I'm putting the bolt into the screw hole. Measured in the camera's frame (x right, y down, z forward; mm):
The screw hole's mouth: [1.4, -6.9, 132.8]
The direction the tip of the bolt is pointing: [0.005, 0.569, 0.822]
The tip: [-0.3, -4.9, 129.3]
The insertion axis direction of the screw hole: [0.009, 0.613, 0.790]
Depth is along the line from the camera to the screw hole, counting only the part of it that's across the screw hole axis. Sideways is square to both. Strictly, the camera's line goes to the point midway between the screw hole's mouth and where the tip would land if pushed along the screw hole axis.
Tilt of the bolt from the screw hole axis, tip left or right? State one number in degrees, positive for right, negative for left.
0
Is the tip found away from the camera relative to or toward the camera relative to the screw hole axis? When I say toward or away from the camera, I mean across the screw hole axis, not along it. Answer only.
toward
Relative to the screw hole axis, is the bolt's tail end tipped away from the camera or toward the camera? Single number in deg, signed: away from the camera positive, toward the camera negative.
-3
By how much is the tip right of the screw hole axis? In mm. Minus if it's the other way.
-1.7
